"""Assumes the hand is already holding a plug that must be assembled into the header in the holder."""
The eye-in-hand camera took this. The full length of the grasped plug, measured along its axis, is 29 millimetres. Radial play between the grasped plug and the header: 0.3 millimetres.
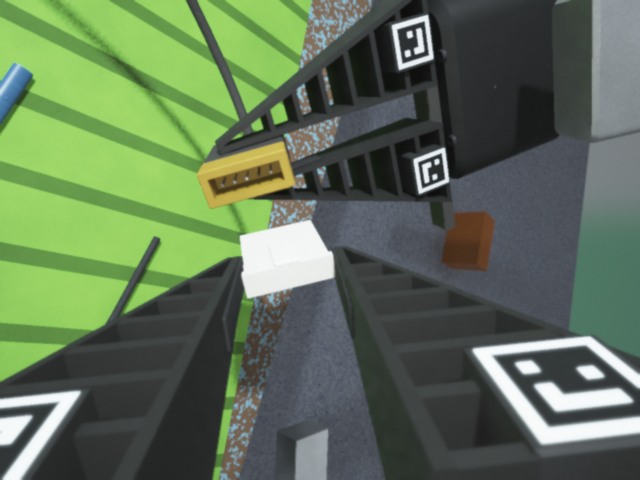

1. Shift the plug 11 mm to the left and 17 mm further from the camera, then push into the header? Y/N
No. That move goes the wrong way. Tilt the plug's tail end 6 degrees to the left and 2 degrees further from the camera, pivoting on its leading end. Roll it 6 degrees anticlockwise, as seen from its tail end. Shift the plug 11 mm to the left and 17 mm nearer to the camera. Then push it straight in.
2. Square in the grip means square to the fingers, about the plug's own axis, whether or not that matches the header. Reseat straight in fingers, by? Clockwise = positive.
+5°
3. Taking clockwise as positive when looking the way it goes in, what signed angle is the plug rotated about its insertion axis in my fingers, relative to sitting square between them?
-5°
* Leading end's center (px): x=277, y=236
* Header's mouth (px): x=246, y=180
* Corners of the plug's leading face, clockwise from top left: x=240, y=235, x=309, y=220, x=313, y=237, x=244, y=253
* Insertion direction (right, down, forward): [-0.11, -0.41, 0.91]
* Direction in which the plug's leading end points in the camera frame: [-0.21, -0.38, 0.90]
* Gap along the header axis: 6 mm
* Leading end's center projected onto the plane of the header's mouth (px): x=277, y=230
